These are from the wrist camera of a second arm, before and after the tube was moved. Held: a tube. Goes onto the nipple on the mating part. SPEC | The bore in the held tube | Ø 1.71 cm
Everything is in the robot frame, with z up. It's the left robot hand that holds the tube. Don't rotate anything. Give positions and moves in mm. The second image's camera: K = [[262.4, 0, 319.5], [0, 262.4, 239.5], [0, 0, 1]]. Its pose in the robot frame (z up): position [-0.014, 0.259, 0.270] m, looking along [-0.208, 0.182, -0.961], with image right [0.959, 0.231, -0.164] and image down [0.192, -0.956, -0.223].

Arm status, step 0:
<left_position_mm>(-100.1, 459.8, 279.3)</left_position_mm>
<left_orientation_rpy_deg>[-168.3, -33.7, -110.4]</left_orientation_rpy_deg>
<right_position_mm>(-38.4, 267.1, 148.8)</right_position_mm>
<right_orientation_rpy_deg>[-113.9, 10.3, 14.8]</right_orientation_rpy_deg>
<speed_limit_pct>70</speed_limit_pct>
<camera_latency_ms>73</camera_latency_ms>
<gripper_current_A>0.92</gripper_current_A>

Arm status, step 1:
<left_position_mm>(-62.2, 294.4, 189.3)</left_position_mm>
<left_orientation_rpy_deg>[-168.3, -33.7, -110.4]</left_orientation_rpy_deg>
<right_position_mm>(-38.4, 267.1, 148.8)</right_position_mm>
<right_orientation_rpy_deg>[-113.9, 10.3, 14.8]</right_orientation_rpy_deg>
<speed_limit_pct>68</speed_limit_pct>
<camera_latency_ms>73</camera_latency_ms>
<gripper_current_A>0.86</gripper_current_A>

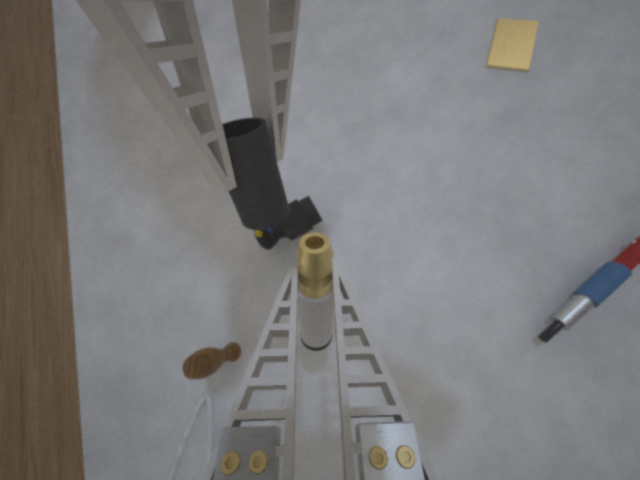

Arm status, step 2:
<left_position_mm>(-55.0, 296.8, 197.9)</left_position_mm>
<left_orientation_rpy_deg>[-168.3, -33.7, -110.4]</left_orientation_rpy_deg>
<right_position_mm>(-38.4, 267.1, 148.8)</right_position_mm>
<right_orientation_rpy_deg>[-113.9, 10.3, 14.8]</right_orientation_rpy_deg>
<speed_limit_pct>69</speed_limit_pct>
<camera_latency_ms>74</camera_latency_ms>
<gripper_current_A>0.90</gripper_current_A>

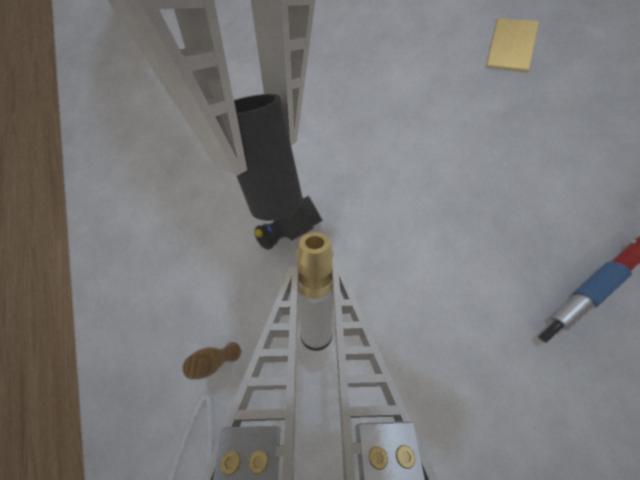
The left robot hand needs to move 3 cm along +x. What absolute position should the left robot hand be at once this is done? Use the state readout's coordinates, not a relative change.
(-25.0, 296.8, 197.9)

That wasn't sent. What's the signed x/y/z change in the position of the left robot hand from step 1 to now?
(7.2, 2.4, 8.6)

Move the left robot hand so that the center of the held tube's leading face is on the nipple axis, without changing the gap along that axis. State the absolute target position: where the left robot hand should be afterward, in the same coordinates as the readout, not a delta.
(-41.9, 300.4, 195.4)

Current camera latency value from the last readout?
74 ms
